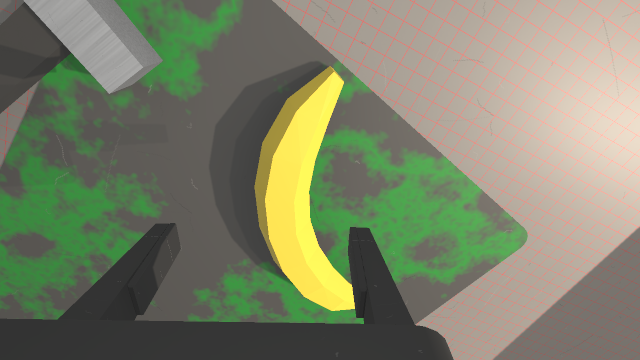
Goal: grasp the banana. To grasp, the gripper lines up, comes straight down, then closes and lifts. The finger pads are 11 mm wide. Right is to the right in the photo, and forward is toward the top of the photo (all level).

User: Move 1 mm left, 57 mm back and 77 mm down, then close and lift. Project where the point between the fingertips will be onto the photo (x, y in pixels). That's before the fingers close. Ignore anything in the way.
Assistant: (286, 237)

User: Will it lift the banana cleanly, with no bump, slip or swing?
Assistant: No

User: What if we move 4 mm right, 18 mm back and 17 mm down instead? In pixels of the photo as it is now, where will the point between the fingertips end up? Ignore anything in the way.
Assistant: (283, 248)

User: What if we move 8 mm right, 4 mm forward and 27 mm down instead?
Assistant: (292, 188)

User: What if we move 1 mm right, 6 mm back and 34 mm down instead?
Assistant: (278, 200)

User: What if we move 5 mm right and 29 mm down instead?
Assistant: (286, 195)

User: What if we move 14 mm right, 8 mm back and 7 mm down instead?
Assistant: (307, 243)
